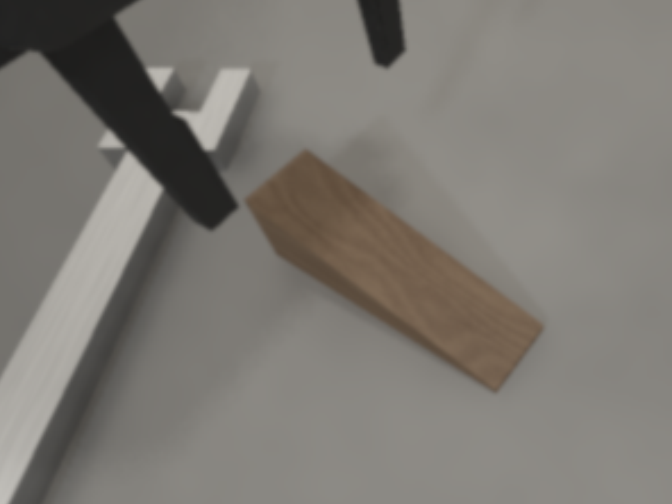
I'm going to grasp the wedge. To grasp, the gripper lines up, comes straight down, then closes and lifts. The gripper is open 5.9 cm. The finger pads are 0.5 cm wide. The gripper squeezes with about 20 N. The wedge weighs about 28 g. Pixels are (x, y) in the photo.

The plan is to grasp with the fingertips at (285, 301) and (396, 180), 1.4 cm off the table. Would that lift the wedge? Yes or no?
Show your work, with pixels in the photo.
Way in: clear.
The fingers overlap it by 1.2 cm from their tips.
Width at the pads: 2.7 cm
Once gripped, the pads press on it head-on.
Weight: about 28 g
Center of mass: (368, 255), 1.0 cm horizontally from the middle of where it's gripped
The pads can hold that.
Answer: Yes
